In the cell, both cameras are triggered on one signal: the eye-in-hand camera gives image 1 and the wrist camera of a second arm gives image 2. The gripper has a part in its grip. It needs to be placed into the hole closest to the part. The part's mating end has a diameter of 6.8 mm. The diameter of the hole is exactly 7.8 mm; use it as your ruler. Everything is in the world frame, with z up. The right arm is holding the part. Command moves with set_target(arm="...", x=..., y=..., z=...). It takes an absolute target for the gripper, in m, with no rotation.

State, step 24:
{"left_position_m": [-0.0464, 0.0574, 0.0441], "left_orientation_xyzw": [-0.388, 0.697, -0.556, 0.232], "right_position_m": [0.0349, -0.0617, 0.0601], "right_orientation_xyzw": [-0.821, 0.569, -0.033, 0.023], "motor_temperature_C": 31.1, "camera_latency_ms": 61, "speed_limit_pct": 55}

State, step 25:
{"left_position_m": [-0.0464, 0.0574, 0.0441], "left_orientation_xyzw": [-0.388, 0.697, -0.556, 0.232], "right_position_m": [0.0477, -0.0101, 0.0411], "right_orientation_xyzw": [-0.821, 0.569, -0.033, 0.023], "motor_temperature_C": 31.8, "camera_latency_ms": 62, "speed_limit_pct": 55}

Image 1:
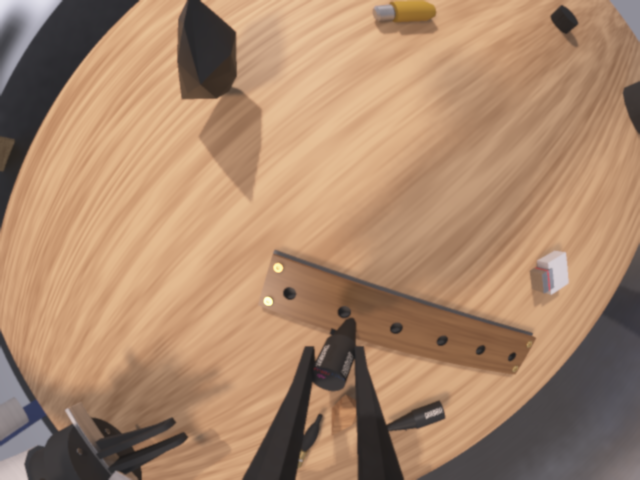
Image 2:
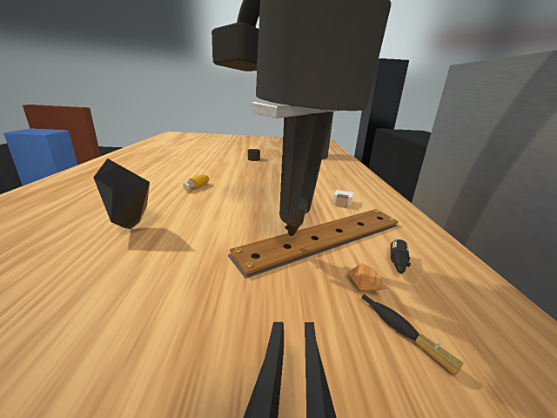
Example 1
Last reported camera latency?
62 ms
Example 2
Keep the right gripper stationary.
set_target(arm="right", x=0.0477, y=-0.0101, z=0.0411)
